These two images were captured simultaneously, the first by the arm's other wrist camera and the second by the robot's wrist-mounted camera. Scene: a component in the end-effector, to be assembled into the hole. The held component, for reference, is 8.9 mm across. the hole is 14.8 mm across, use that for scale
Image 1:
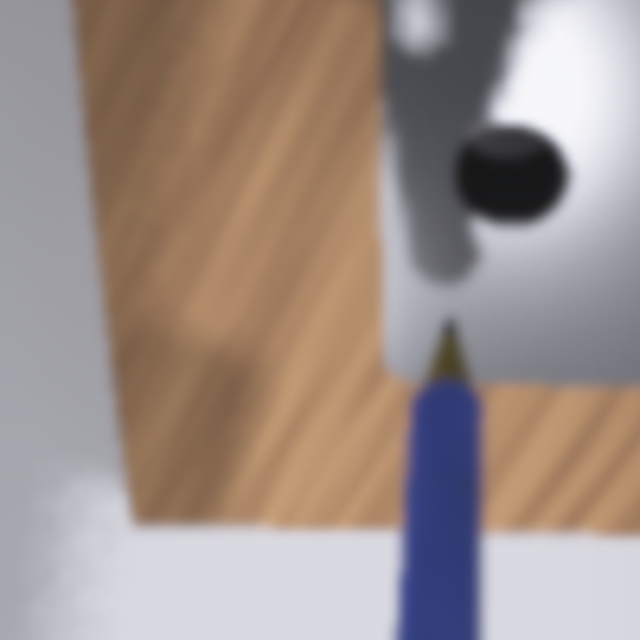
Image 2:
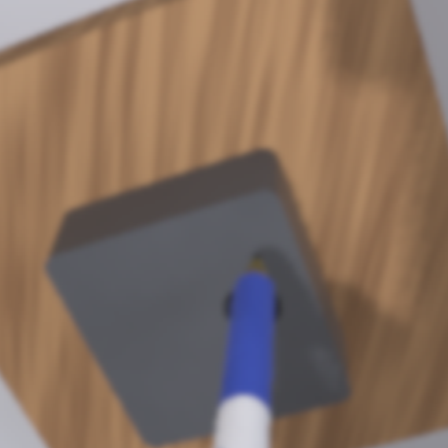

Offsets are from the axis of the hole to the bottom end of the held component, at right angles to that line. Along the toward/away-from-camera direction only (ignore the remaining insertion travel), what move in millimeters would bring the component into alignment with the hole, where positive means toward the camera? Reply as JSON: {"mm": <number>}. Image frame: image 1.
{"mm": 17}
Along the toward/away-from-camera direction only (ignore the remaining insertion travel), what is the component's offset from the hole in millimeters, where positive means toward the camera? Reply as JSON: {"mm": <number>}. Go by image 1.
{"mm": -17}
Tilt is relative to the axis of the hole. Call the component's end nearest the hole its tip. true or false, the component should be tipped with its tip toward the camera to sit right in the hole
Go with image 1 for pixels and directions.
false
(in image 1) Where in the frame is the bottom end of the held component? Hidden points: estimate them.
(450, 318)
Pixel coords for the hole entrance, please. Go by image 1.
(512, 175)
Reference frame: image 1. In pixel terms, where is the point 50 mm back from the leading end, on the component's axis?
(439, 608)
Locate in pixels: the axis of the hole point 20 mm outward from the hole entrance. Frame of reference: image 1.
(516, 248)
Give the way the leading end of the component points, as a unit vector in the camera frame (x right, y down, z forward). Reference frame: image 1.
[0.02, -0.72, 0.70]
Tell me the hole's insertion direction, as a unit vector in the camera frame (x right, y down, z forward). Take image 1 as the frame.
[0.01, -0.63, 0.78]
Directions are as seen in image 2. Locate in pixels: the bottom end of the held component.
(257, 255)
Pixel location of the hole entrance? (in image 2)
(252, 307)
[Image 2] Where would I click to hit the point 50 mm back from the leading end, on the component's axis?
(247, 370)
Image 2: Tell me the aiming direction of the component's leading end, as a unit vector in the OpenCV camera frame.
[0.05, -0.48, 0.88]
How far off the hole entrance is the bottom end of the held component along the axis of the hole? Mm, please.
5 mm
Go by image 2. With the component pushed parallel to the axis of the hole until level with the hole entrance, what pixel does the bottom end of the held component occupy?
(257, 243)
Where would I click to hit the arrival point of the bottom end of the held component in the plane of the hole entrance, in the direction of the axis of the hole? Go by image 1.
(451, 297)
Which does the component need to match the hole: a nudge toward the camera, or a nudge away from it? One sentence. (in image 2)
It needs a nudge away from the camera.
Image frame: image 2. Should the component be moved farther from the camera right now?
Yes
